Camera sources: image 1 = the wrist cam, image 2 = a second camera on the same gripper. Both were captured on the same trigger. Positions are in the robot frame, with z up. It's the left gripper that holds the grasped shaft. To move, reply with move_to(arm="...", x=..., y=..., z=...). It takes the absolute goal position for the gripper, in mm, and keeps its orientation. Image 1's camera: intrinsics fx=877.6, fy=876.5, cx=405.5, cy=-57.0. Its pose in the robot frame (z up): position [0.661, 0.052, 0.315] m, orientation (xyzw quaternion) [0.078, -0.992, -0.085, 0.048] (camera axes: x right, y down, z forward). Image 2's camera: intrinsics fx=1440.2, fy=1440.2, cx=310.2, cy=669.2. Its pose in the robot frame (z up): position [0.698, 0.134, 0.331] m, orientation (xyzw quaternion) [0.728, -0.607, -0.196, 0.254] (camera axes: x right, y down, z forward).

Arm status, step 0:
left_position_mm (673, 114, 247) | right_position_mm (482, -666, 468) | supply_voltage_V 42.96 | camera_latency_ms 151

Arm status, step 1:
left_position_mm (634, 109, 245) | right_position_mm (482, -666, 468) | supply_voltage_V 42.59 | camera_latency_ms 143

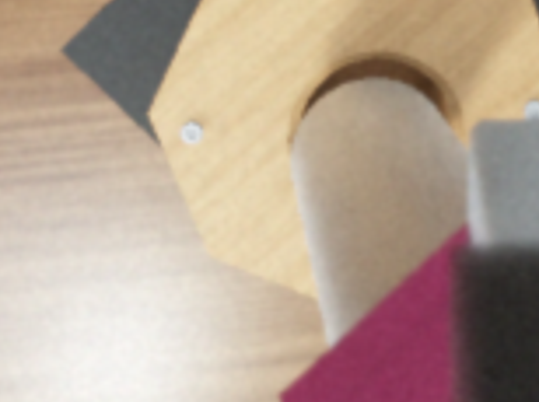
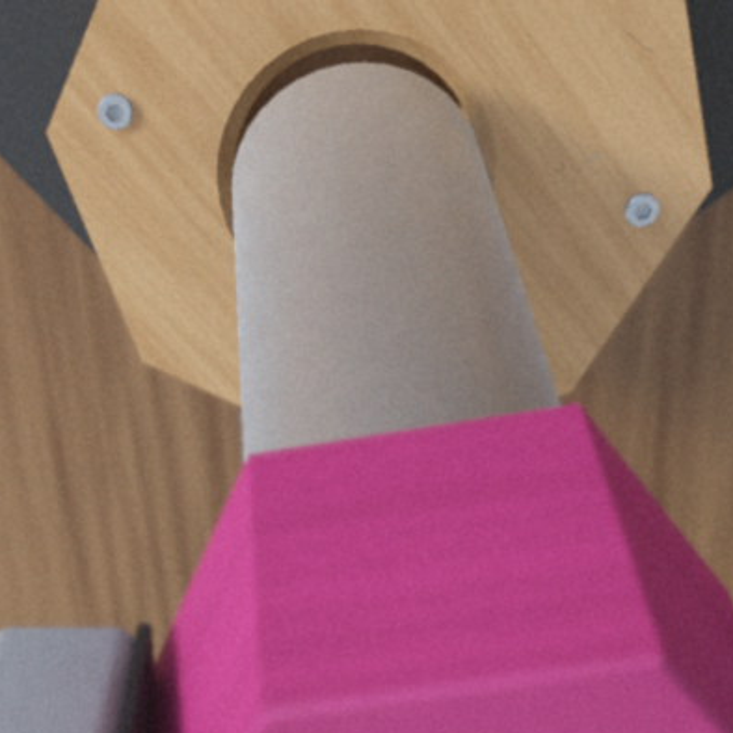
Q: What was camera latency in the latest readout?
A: 143 ms

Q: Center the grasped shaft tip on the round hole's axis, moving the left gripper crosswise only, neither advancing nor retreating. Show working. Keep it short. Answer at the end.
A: Now at (634, 109, 245)
Move by (-1, -1, 0)
x: 634 - 1 = 633
y: 109 - 1 = 108
z: 245 + 0 = 245
So: move_to(arm="left", x=633, y=108, z=245)
